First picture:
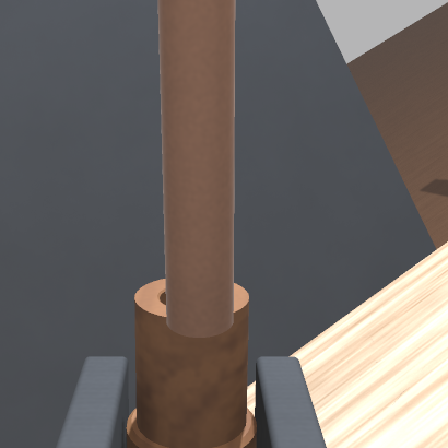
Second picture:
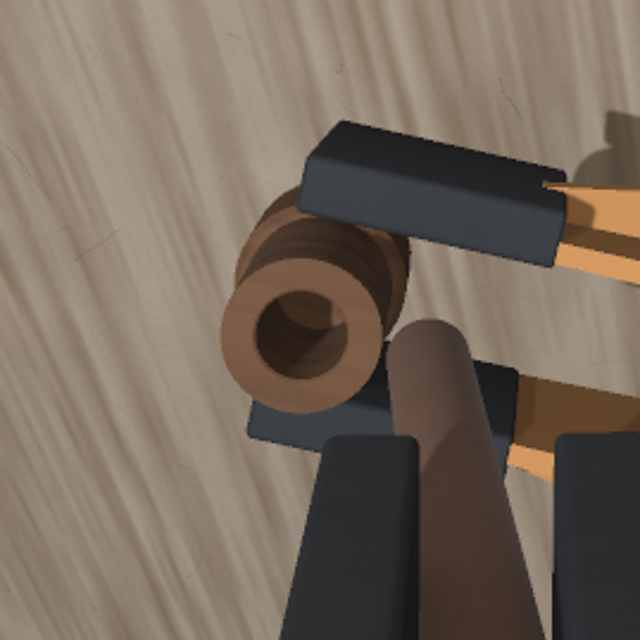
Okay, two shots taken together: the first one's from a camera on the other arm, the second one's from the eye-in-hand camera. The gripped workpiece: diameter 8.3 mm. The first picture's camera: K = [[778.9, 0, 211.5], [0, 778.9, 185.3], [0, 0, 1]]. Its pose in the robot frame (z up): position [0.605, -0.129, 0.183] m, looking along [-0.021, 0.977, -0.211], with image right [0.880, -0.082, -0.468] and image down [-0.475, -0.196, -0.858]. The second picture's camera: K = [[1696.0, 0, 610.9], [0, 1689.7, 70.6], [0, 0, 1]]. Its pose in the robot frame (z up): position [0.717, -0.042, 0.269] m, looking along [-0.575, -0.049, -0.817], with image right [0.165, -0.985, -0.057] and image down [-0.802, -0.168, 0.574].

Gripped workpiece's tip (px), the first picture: (200, 320)
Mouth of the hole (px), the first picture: (192, 296)
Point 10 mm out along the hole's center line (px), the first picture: (192, 227)
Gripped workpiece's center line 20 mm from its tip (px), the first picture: (198, 166)
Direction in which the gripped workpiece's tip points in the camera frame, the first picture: [0.00, 0.94, 0.34]
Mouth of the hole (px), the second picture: (301, 336)
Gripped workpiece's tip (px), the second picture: (428, 358)
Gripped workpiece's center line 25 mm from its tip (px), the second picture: (446, 456)
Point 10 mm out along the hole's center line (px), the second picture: (290, 366)
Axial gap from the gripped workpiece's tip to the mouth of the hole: 2.0 mm
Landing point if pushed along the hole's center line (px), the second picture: (428, 352)
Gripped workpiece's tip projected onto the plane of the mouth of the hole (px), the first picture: (199, 334)
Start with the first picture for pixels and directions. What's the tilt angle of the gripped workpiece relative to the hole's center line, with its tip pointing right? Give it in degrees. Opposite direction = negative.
+1
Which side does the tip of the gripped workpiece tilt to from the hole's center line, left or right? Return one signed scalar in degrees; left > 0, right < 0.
-1
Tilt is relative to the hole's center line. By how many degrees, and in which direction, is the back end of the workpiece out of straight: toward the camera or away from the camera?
6°, toward the camera
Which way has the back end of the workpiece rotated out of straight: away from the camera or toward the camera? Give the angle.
Toward the camera, 6°
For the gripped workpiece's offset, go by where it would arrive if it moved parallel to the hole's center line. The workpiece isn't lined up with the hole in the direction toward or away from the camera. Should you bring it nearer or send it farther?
Farther
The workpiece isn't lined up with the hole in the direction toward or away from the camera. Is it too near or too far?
Too near
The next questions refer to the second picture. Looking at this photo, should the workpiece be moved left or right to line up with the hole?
It should be moved left.
